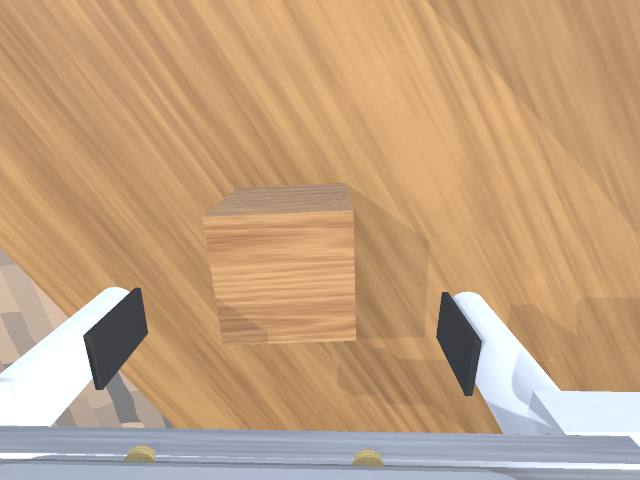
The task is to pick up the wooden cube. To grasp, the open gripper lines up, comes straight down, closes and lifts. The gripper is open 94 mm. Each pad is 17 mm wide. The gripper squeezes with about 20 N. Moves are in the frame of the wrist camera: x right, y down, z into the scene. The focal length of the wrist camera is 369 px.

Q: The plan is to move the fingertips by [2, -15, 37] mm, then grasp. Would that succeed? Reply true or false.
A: true

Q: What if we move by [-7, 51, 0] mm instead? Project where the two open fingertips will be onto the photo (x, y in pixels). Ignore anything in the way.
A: [123, 468] and [416, 473]

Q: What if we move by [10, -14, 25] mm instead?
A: [201, 261] and [443, 264]

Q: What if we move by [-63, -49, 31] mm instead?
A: [26, 175] and [257, 177]

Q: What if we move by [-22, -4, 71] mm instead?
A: [168, 275] and [350, 277]
